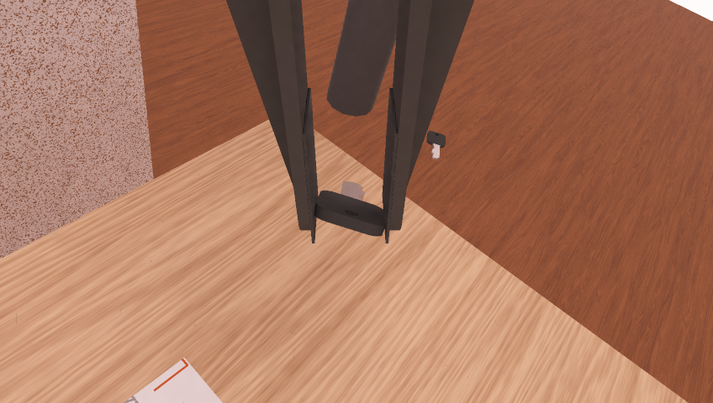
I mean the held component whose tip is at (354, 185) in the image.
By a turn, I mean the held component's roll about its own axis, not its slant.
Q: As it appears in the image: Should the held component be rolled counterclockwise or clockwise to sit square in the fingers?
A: Counterclockwise
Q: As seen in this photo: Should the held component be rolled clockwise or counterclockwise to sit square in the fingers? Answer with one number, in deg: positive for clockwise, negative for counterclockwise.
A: -17.5
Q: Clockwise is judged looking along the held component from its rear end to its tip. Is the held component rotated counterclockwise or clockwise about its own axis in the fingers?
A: Clockwise
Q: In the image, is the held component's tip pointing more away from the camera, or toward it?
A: Away
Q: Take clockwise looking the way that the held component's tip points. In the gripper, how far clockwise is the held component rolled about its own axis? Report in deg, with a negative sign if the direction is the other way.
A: +17.5
